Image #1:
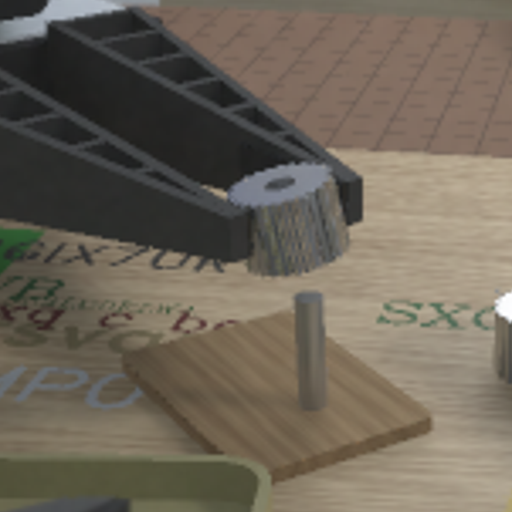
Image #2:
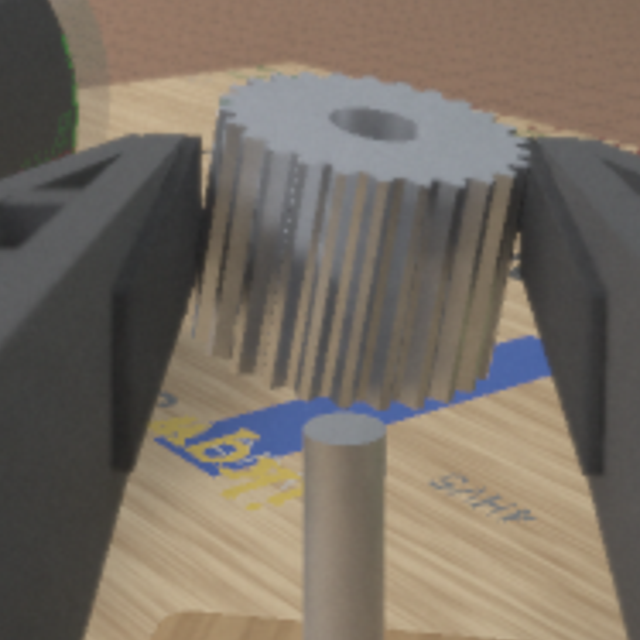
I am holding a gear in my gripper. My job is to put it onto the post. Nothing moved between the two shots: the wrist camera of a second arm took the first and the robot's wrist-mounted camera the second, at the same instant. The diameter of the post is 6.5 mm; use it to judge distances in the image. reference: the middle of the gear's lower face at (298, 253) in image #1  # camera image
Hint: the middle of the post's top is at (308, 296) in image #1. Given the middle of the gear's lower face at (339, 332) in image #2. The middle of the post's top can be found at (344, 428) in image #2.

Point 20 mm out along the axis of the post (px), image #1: (304, 211)
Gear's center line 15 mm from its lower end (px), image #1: (281, 191)
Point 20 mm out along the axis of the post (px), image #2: (346, 177)
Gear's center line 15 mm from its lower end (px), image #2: (372, 145)
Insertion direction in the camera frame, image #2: [-0.01, 1.00, 0.10]
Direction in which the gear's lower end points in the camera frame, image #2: [-0.16, 0.96, 0.21]
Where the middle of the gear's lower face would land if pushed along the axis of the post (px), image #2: (338, 446)
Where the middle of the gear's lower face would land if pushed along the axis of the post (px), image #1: (299, 291)
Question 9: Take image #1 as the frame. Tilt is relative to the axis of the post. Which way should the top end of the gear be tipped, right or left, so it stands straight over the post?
It should be tipped right.
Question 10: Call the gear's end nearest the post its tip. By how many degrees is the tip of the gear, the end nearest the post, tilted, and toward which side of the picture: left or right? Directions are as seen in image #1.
11° to the right
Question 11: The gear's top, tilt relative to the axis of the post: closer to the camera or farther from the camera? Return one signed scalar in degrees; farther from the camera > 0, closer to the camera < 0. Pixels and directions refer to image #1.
0
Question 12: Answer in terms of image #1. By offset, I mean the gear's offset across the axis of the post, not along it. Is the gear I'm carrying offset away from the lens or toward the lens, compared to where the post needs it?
It's offset away from the lens.
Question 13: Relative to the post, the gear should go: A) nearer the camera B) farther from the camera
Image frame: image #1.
A
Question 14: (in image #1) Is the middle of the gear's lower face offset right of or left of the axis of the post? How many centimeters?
Left, 0.2 cm
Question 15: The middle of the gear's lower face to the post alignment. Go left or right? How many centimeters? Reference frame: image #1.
Right, 0.2 cm
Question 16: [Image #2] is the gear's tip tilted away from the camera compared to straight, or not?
yes
